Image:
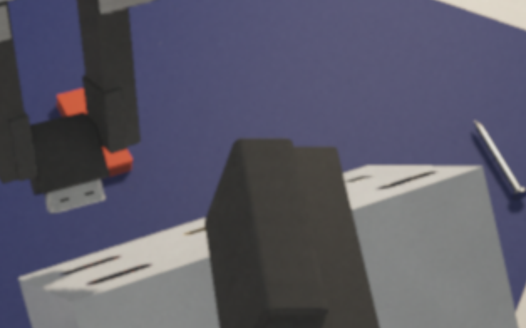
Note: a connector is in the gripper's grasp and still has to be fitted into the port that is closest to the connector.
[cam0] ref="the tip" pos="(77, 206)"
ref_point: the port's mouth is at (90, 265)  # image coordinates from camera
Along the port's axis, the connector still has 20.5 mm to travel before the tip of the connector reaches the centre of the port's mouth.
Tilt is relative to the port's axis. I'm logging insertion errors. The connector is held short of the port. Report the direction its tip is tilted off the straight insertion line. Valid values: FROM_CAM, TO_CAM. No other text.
TO_CAM
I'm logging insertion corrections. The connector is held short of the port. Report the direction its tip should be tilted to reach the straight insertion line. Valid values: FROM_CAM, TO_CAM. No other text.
FROM_CAM
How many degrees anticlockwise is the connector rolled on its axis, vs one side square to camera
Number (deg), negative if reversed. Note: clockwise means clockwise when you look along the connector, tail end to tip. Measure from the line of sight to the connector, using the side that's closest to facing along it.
17
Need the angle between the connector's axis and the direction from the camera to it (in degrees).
88
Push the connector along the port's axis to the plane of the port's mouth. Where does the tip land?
(93, 264)
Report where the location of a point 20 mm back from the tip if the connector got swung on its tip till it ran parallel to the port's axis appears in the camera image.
(61, 149)
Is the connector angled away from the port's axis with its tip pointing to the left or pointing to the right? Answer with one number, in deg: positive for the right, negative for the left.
-1
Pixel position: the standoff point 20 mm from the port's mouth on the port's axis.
(75, 208)
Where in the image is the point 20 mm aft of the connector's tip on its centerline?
(62, 149)
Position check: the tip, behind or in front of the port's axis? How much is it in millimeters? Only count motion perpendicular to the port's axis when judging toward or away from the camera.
Unclear from this view: probably between 5.0 mm in front and 8.0 mm behind. I'd look again from closer, or from another side.
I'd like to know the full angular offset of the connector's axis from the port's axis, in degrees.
6
